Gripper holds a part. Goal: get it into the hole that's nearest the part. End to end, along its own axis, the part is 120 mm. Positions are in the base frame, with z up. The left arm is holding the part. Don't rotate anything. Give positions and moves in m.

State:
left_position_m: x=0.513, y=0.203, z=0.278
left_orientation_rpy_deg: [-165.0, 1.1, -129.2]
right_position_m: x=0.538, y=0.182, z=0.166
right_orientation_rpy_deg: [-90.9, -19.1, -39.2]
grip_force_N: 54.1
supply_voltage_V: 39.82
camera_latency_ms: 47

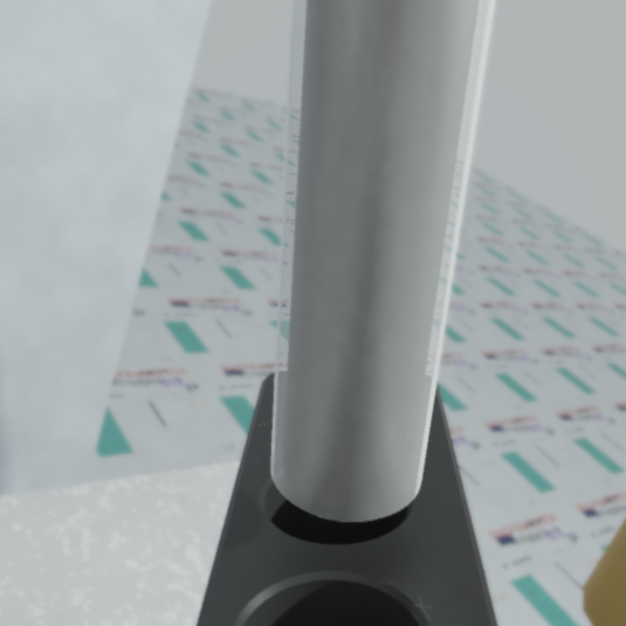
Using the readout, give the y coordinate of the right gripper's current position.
0.182
